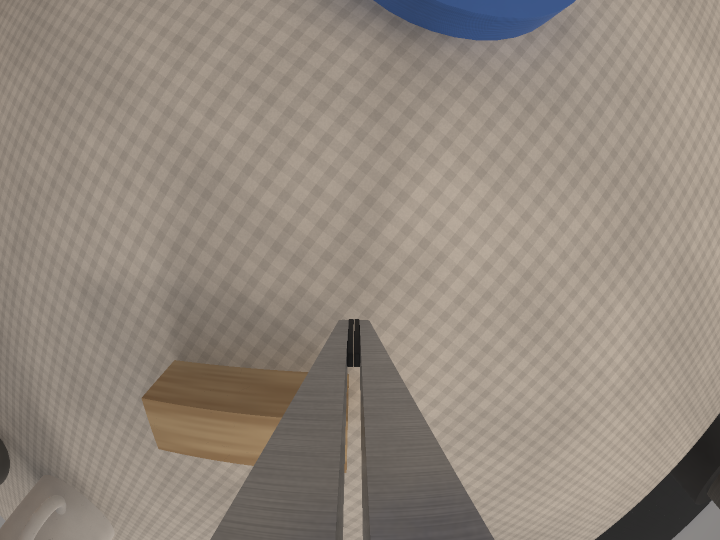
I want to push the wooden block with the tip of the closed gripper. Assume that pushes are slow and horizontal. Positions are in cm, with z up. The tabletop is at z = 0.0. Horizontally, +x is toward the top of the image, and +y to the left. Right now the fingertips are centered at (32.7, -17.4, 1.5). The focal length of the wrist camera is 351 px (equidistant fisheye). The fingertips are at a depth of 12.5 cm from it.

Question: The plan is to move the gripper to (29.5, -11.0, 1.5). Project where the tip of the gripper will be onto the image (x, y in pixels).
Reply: (205, 391)

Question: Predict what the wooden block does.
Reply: It slides, and turns counterclockwise by about 10° (seen from above).

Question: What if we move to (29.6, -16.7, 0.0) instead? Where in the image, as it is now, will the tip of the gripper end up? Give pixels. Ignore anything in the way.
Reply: (338, 376)

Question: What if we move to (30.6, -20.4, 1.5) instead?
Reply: (431, 373)

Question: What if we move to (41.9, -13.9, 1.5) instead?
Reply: (250, 68)
